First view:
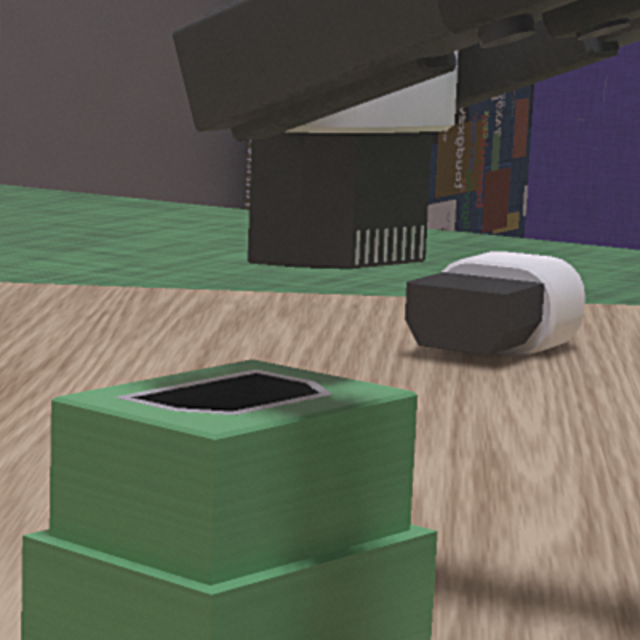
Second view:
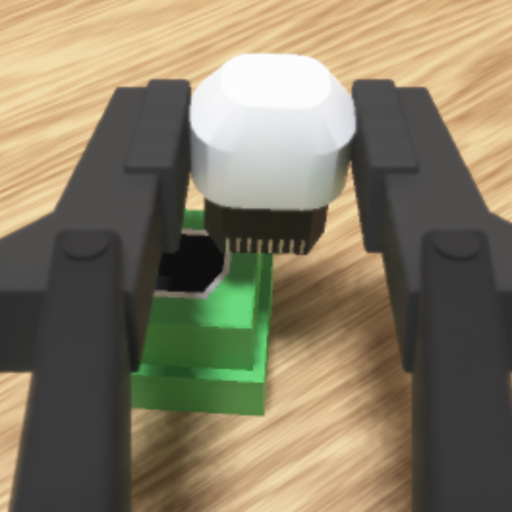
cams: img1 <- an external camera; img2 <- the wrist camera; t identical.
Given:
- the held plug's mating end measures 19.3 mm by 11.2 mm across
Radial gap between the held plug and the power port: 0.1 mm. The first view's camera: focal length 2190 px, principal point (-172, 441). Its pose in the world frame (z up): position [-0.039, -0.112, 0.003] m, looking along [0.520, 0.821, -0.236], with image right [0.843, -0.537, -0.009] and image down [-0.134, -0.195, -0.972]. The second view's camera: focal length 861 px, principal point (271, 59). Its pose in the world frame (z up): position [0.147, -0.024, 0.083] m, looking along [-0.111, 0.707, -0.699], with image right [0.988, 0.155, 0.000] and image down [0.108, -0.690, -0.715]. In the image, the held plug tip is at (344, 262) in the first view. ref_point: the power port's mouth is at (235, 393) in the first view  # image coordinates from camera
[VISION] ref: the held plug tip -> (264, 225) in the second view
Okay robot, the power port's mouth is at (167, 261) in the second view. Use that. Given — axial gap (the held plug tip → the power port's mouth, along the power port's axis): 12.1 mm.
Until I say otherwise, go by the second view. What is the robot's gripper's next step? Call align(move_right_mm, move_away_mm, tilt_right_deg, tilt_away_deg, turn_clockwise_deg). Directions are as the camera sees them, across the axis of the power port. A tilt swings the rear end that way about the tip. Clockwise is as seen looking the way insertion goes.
align(-16.6, 2.9, -3, -2, 4)
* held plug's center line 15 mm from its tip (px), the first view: (351, 121)
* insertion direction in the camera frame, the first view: [0.01, 0.97, 0.24]
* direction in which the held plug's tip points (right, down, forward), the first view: [0.00, 0.99, 0.17]
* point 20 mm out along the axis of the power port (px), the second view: (156, 190)
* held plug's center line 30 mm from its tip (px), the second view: (274, 92)
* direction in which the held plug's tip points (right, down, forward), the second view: [-0.05, 0.74, 0.67]
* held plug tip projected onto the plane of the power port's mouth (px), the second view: (264, 266)
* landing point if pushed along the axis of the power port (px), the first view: (339, 372)
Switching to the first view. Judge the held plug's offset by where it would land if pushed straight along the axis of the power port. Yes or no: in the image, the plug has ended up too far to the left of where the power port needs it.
No
